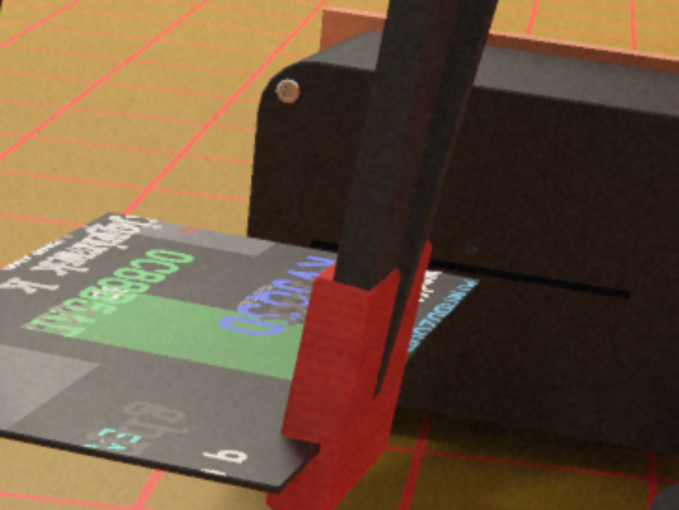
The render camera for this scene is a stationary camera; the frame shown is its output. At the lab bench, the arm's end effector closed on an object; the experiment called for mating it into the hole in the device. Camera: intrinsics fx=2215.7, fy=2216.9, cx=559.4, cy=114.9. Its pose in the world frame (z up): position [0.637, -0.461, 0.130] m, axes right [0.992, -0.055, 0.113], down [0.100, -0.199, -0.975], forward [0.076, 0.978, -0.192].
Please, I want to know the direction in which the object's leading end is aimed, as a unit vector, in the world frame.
[0.25, 0.97, 0.00]
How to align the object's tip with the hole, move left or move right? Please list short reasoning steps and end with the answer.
Leading end at [292, 248], hole at [468, 269]
Gap along the axis ≈ 59.2 mm
Pushed straight in, it lands at [405, 167]
Its miss has a component of 62.6 px left
Scale that way ≈ 5.89 px/mm
Offset = 62.6 / 5.89 = 10.6 mm
Answer: right
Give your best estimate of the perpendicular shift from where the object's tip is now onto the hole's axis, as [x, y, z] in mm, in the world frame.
[12.1, -3.2, -15.3]
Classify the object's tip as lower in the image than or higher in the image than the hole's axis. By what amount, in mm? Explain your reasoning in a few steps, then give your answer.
Leading end at [292, 248], hole at [468, 269]
Gap along the axis ≈ 59.2 mm
Pushed straight in, it lands at [405, 167]
Its miss has a component of 99.1 px toward the top of the picture
Scale that way ≈ 5.94 px/mm
Offset = 99.1 / 5.94 = 16.7 mm
Answer: higher, 16.7 mm
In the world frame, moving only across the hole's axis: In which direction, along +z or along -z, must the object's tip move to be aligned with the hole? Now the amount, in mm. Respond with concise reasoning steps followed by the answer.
Move right ≈ 10.6 mm, along [0.96, -0.25, 0.12]
Move toward the bottom of the picture ≈ 16.7 mm, along [0.11, -0.03, -0.99]
z: 10.6 × 0.12 + 16.7 × -0.99 = -15.3 mm
Answer: -z, 15.3 mm
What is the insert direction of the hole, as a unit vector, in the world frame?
[0.25, 0.97, 0.00]
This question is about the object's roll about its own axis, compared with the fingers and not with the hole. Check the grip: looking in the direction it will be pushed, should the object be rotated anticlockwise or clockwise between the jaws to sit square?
It should be rotated clockwise between the jaws.
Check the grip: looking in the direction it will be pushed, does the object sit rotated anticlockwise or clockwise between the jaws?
It sits rotated anticlockwise between the jaws.
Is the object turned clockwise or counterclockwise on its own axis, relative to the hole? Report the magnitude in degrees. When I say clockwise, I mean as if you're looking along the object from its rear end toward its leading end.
clockwise, 1 degree
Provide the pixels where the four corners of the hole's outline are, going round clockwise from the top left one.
[316, 240], [625, 290], [624, 298], [316, 248]
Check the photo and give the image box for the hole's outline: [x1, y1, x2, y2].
[316, 240, 625, 298]
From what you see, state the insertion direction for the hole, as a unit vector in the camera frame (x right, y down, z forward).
[0.20, -0.17, 0.97]
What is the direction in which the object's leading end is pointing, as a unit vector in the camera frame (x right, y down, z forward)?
[0.20, -0.17, 0.97]
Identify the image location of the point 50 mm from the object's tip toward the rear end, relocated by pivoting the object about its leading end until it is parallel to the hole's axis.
[157, 344]
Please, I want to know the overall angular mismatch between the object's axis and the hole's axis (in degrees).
0 degrees
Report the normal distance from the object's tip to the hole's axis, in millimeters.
19.8 mm
